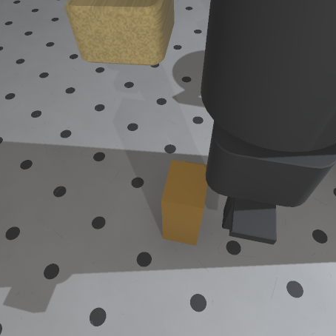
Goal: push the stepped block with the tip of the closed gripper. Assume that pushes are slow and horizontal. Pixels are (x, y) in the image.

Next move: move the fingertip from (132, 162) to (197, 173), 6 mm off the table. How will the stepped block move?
It slides, and turns clockwise by about 25° (seen from above).

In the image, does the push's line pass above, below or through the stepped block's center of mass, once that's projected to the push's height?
Above it

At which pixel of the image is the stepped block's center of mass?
(185, 201)

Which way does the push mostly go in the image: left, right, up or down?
right
